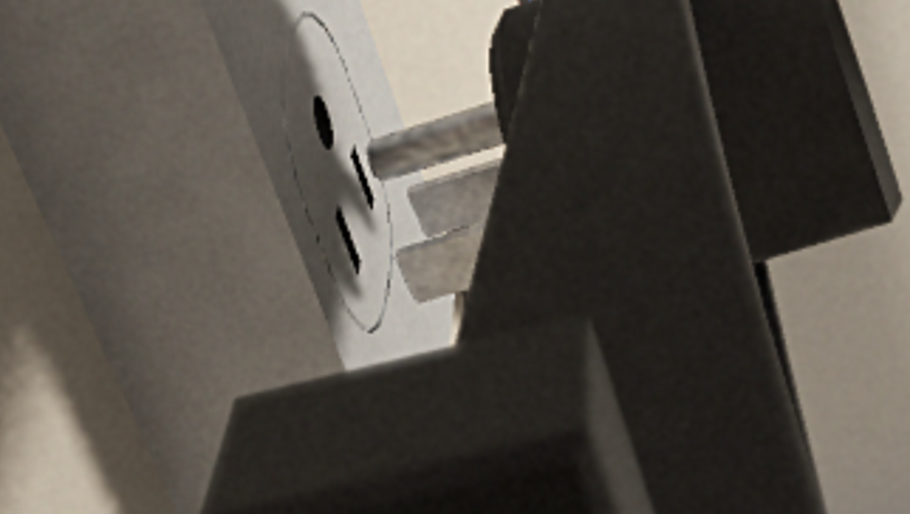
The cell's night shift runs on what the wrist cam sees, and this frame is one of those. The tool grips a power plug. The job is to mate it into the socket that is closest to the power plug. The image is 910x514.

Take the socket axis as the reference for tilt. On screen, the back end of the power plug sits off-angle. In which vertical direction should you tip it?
Down

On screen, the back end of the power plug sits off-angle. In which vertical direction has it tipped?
Up

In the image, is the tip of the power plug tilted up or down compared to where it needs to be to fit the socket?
down

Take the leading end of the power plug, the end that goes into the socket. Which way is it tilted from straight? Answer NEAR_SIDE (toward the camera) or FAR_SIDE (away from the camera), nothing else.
FAR_SIDE

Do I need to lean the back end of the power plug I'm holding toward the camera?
No.

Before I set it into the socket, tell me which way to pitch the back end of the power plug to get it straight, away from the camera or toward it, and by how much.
Away from the camera by 2°

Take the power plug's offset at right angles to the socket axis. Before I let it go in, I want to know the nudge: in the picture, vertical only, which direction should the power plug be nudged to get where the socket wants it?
Up

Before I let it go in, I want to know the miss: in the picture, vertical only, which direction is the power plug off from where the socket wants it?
Down

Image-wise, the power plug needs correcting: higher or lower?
Higher

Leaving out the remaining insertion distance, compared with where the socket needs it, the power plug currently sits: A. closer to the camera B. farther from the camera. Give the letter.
B
